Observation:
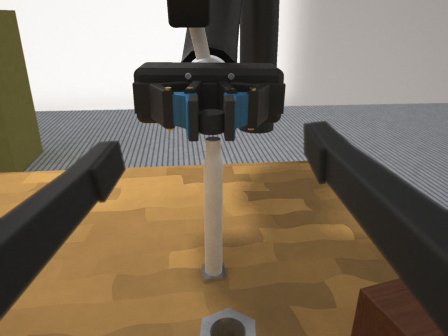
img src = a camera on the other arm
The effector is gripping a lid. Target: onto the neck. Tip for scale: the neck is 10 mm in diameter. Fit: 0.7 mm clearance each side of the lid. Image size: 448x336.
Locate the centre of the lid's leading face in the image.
(211, 131)

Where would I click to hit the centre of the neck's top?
(213, 138)

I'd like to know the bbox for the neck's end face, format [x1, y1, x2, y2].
[205, 136, 220, 141]

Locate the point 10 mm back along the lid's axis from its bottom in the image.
(211, 116)

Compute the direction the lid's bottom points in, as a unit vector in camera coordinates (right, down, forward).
[0.01, 0.92, 0.39]

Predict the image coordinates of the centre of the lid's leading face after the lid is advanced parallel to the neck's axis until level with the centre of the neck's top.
(211, 138)

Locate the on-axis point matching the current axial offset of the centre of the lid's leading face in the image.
(213, 131)
